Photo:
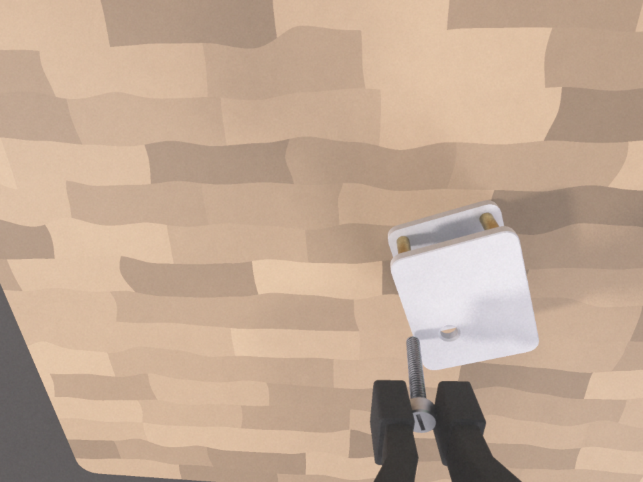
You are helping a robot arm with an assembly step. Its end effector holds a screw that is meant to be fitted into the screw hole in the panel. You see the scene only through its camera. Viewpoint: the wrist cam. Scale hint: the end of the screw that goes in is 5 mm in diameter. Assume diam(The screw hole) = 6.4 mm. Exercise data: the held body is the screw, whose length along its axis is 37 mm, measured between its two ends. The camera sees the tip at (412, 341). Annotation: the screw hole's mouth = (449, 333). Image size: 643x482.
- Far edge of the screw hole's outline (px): (450, 339)
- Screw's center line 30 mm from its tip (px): (418, 404)
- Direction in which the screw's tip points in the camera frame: [0.13, -0.44, 0.89]
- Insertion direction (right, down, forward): [0.10, -0.46, 0.88]
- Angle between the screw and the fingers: 7 deg
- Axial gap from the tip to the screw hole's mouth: 3.2 mm
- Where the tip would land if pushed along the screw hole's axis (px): (412, 335)
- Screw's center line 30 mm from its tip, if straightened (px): (421, 406)
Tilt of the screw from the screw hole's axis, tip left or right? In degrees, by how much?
Right, 1 deg
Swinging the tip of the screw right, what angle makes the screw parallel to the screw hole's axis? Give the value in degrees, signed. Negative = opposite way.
-1
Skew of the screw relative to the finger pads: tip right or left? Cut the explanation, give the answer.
Right
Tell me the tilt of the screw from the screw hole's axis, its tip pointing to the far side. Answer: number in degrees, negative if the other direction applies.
2
